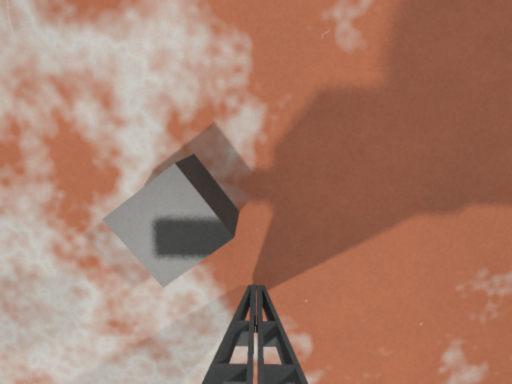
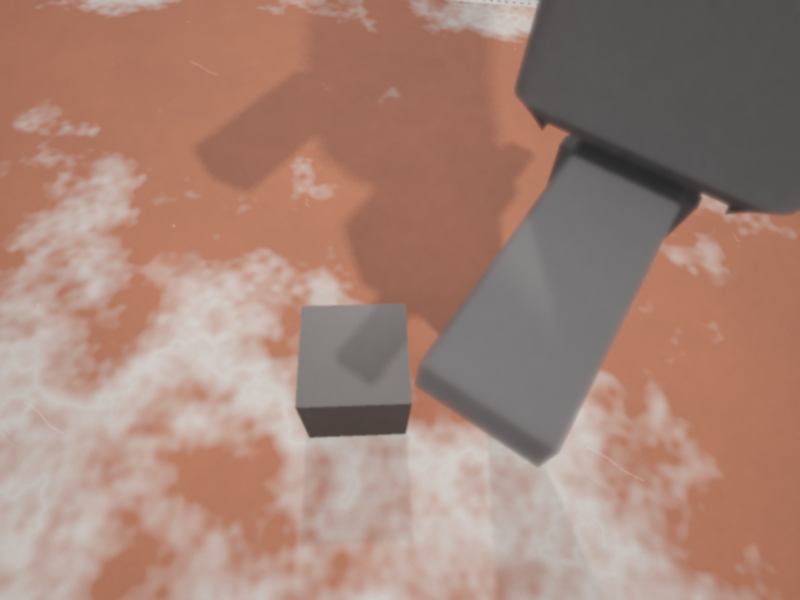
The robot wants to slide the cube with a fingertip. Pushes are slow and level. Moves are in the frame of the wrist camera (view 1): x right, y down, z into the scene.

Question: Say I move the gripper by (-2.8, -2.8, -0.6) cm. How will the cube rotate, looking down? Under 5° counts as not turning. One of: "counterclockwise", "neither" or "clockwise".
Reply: clockwise
